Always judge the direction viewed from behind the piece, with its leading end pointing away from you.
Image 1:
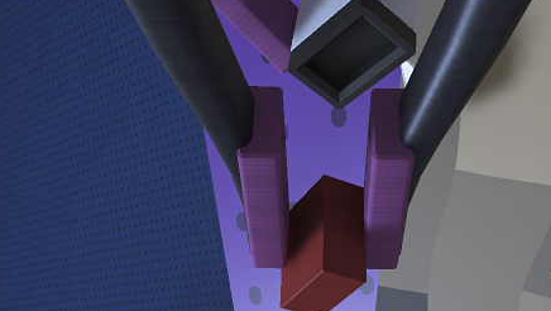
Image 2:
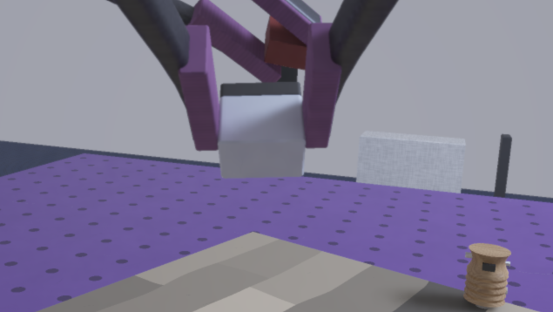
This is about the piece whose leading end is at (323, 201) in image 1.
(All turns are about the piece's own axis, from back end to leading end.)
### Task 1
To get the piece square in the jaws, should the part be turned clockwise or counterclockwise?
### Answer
counterclockwise
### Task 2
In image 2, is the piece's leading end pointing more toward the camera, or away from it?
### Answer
toward
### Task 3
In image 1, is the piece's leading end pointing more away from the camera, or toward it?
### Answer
away
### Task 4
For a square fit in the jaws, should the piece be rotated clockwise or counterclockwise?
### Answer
counterclockwise
